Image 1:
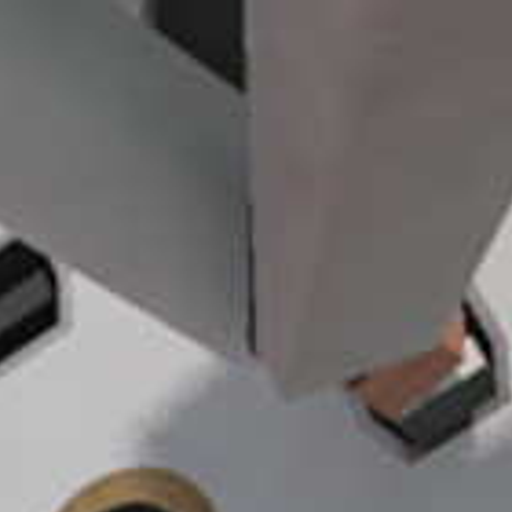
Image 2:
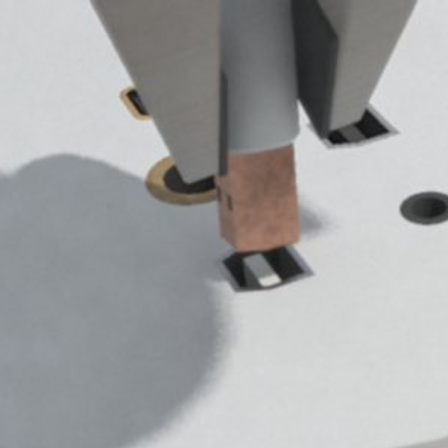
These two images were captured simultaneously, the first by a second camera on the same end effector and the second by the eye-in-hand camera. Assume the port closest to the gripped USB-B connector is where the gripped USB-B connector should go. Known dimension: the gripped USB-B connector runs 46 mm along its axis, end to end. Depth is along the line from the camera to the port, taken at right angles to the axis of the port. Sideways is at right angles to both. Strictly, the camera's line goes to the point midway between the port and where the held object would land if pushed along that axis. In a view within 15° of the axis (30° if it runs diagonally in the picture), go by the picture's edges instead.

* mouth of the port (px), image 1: [427, 373]
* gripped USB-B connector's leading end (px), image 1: [408, 347]
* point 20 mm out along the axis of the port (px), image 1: [305, 221]
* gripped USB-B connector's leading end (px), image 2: [258, 238]
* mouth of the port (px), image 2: [261, 264]
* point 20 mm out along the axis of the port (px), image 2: [243, 113]
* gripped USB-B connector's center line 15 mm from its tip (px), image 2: [247, 110]
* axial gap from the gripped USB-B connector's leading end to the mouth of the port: 3.7 mm
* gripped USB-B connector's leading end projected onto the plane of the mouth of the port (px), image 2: [261, 264]
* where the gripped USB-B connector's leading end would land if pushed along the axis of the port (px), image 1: [429, 373]
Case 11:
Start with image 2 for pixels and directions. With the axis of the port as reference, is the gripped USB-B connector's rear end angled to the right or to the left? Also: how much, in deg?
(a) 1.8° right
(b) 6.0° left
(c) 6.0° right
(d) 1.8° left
a
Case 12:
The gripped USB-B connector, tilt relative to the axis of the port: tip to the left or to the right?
left
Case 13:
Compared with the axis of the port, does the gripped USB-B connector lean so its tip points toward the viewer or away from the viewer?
toward
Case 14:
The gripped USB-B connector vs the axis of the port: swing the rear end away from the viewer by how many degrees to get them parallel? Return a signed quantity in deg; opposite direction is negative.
-13.9
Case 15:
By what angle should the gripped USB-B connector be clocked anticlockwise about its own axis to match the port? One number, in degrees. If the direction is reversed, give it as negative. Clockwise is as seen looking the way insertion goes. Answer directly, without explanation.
0.0
